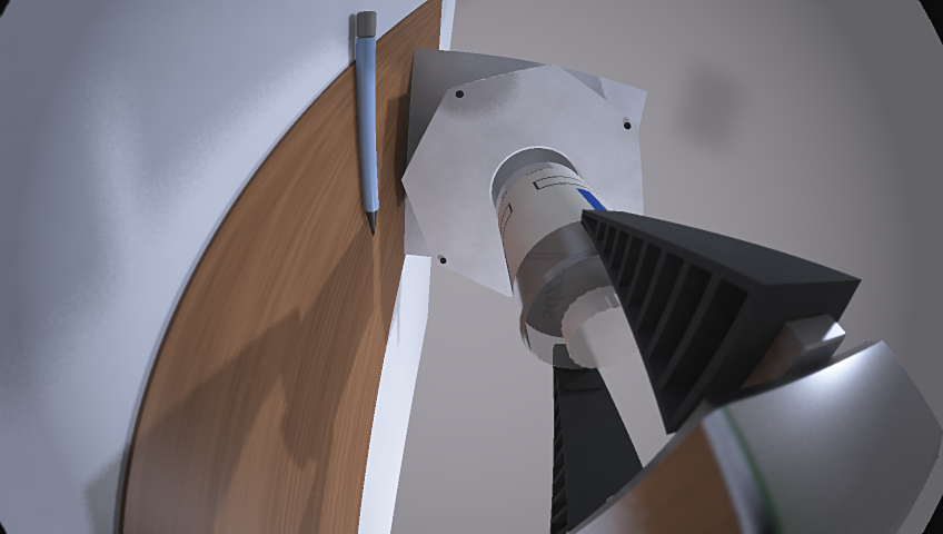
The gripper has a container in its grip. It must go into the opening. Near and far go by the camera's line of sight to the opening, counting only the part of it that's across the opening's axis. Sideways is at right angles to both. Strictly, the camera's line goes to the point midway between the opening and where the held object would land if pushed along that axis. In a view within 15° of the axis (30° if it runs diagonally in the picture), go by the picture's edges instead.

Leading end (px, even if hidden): (542,207)
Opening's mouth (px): (537,193)
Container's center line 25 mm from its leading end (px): (551,223)
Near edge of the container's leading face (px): (525,168)
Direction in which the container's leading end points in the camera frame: [0.00, -0.55, 0.84]
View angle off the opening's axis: 23°
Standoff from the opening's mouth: 37.1 mm
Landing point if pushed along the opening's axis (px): (534,188)
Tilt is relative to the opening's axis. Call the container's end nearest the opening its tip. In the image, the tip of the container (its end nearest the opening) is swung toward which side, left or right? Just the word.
left
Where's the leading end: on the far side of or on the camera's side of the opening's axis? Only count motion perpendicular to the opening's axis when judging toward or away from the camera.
Camera's side
